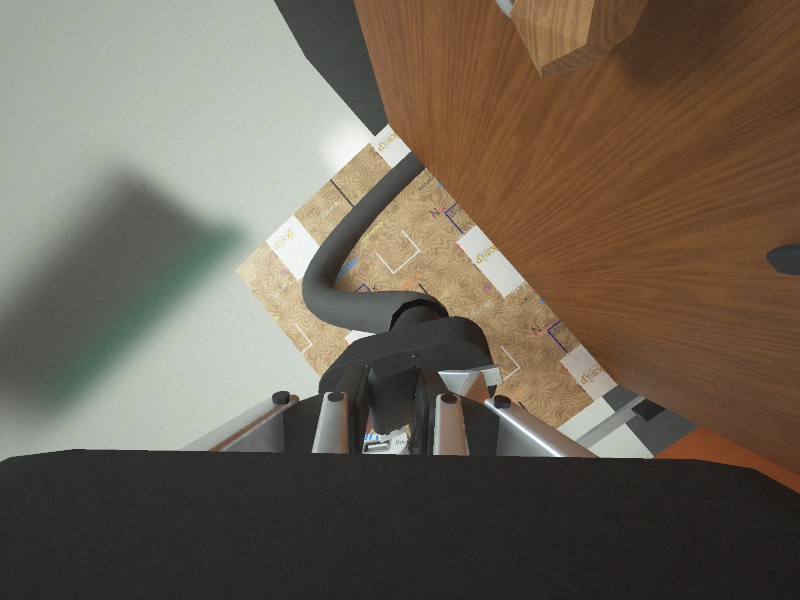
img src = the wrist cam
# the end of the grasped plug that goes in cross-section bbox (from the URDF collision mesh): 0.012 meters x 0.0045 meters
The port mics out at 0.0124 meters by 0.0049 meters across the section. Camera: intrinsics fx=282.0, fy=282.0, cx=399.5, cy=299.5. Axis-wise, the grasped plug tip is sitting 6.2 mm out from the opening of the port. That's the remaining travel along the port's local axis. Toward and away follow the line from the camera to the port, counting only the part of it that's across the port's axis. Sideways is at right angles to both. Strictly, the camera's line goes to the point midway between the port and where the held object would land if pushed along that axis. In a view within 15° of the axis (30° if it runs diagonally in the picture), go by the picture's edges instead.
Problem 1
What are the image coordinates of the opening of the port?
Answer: [376, 446]
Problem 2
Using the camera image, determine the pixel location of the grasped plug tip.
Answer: [391, 433]
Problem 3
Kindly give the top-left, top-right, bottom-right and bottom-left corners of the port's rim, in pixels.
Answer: [365, 443], [389, 439], [387, 448], [363, 452]
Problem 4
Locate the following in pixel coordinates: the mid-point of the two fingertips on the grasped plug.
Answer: [392, 387]
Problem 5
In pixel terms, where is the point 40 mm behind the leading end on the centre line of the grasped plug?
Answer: [392, 379]
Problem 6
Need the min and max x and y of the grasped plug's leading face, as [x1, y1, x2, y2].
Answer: [377, 423, 405, 443]
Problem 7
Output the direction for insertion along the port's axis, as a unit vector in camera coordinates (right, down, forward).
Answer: [0.33, 0.89, 0.33]
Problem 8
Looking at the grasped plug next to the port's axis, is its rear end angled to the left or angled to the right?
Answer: right
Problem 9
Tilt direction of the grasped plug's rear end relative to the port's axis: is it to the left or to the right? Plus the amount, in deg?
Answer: right, 11 deg
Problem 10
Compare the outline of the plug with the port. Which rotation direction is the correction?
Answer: Clockwise
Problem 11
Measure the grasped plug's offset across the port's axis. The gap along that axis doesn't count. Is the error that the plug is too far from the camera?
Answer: No
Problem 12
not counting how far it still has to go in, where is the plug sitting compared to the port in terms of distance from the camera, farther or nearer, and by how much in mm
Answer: nearer, 4.8 mm
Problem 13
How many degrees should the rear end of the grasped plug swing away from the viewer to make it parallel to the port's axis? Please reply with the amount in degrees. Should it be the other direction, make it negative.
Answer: 25
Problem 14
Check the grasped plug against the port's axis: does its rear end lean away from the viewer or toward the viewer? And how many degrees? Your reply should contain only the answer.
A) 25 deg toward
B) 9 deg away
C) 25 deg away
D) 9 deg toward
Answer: A
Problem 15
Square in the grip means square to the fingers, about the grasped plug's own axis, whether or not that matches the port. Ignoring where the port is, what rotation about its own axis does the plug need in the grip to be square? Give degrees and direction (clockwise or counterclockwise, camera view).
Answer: 25° clockwise
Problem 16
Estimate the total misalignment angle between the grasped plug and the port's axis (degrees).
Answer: 28 deg
